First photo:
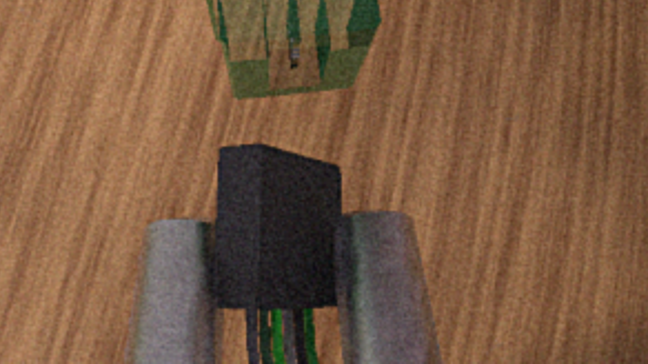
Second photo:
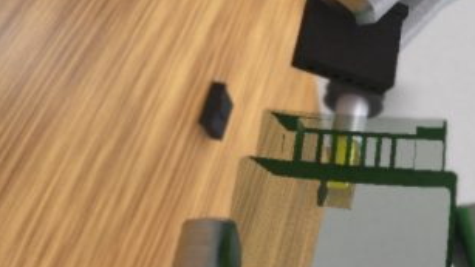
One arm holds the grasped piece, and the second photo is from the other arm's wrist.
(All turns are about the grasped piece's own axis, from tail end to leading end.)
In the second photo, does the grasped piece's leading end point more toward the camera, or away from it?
Toward

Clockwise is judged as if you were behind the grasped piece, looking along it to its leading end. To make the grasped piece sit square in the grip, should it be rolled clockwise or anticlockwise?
Clockwise
